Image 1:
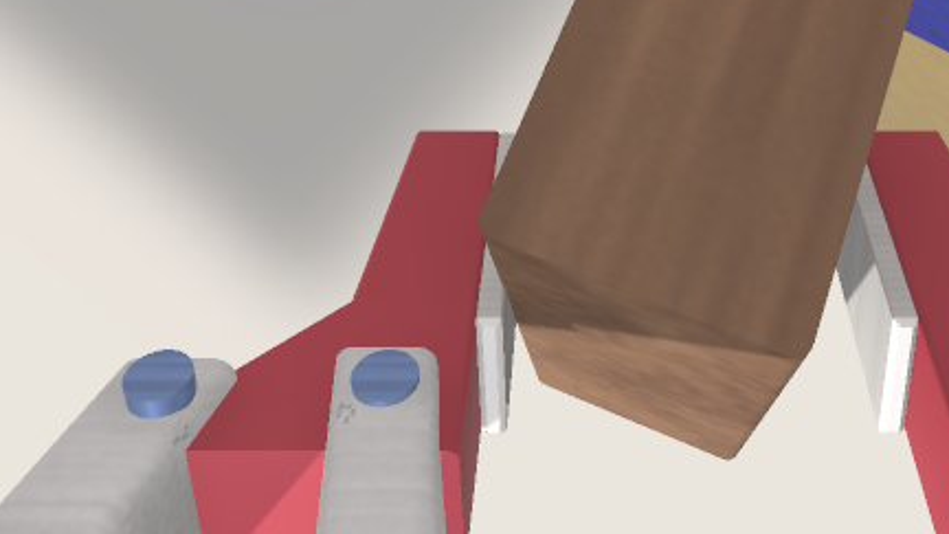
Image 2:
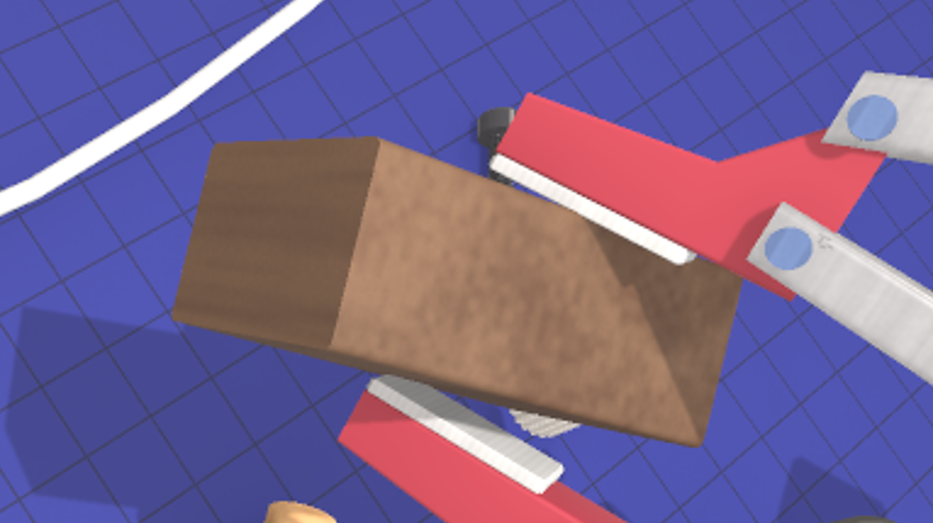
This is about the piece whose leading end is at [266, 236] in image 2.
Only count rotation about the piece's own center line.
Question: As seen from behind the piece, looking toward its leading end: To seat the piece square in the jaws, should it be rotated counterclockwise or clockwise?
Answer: counterclockwise

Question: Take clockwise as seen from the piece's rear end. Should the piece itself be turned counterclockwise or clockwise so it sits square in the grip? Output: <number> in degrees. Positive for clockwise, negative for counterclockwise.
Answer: -21
